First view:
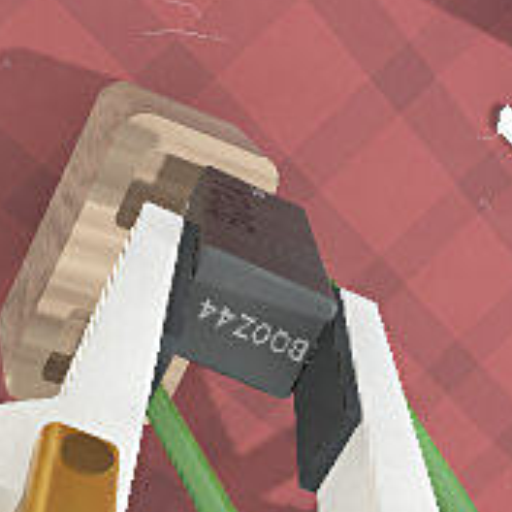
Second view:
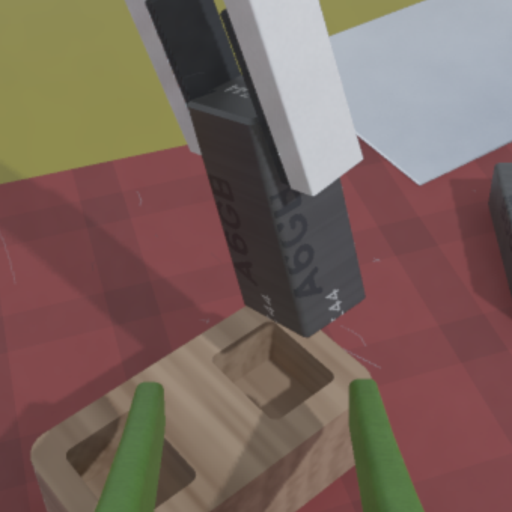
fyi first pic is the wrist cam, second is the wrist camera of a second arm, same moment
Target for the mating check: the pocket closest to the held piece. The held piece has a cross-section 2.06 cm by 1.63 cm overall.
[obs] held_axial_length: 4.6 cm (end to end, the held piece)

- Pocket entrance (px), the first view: (179, 202)
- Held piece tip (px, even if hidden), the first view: (238, 225)
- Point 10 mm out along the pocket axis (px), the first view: (192, 222)
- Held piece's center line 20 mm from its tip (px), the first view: (241, 262)
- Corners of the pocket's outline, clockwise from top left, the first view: (148, 145), (244, 181), (208, 256), (111, 224)
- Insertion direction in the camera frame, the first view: [-0.35, -0.36, 0.86]
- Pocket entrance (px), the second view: (272, 368)
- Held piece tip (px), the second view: (304, 303)
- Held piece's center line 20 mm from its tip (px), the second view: (282, 216)
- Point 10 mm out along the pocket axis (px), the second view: (271, 336)
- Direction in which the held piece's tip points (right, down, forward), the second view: [0.23, 0.87, 0.44]
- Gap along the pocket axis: 19.7 mm
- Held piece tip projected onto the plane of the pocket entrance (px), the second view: (304, 366)
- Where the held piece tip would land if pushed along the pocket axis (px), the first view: (208, 185)
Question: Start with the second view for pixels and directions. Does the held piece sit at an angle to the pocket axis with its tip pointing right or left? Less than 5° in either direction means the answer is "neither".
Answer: Right
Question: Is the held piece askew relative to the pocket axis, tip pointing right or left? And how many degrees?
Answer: 12° right
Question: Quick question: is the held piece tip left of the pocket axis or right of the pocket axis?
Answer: Right
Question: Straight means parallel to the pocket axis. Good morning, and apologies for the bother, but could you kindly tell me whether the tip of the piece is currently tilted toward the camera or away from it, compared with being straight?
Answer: Toward
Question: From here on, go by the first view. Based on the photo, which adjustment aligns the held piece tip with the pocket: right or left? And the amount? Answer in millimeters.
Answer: 6.2 mm left
